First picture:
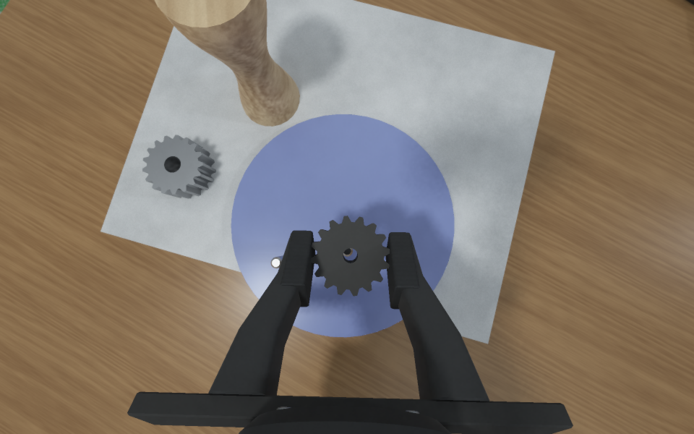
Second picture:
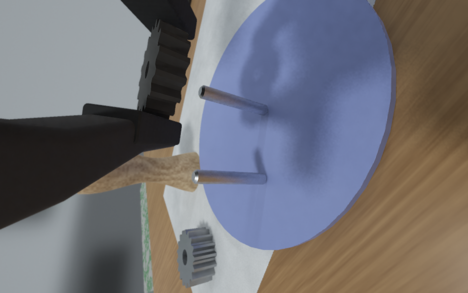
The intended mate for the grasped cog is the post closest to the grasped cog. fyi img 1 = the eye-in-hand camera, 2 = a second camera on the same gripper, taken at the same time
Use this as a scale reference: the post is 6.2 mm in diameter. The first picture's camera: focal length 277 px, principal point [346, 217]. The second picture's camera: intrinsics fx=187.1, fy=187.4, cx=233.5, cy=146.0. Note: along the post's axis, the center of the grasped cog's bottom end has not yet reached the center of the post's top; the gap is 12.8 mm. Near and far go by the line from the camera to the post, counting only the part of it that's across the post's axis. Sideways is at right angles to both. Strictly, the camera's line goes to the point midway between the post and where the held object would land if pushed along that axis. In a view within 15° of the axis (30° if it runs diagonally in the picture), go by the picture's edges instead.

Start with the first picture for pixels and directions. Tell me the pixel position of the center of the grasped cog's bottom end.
[350, 253]
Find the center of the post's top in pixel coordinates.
[347, 250]
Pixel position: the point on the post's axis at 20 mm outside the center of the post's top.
[346, 252]
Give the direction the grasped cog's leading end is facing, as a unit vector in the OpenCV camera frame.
[0.00, 0.04, 1.00]
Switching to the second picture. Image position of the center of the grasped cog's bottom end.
[173, 78]
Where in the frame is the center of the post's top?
[200, 91]
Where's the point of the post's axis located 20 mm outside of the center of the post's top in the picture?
[153, 77]
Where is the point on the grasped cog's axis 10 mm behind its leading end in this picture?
[147, 69]
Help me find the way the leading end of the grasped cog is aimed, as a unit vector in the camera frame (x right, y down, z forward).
[0.81, 0.12, 0.58]
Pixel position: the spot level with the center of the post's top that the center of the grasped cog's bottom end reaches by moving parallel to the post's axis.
[201, 87]
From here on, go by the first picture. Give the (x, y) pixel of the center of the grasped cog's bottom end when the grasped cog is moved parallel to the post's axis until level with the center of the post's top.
[350, 252]
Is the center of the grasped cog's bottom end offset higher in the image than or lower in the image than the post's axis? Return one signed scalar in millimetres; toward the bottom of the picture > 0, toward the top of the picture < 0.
0.9
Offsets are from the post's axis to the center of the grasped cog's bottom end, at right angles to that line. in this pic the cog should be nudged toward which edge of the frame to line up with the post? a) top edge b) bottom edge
a
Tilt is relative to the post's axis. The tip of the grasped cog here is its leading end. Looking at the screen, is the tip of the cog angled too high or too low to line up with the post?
Too high
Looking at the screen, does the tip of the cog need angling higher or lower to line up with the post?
Lower
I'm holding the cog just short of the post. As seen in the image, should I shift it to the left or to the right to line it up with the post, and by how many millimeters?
To the left, 1.7 mm
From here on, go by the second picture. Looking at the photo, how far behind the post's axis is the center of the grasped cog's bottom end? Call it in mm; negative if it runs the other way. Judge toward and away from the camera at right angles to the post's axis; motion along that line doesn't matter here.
-0.4
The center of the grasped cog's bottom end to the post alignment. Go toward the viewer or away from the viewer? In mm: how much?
0.4 mm away
